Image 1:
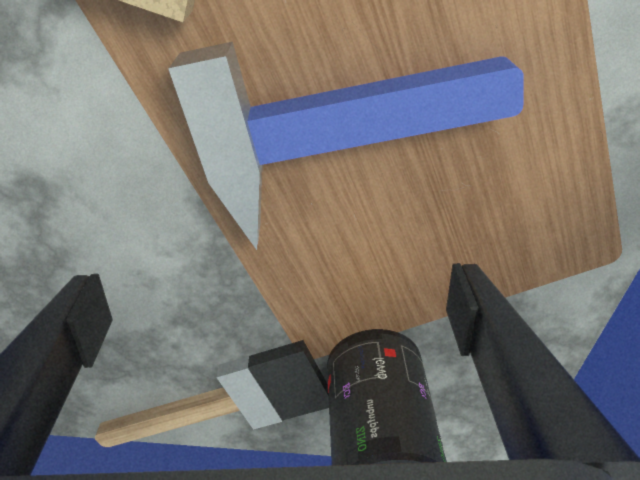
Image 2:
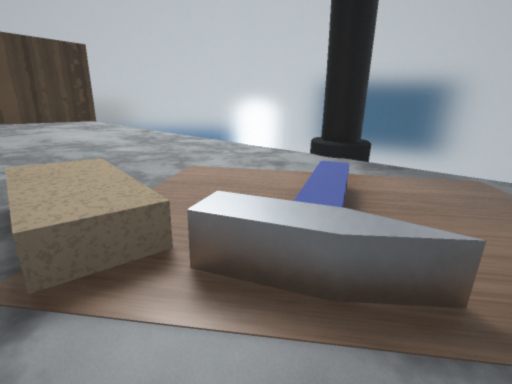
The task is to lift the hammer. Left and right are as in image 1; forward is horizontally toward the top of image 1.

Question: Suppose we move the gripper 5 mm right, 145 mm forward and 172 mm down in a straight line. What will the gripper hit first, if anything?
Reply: The box
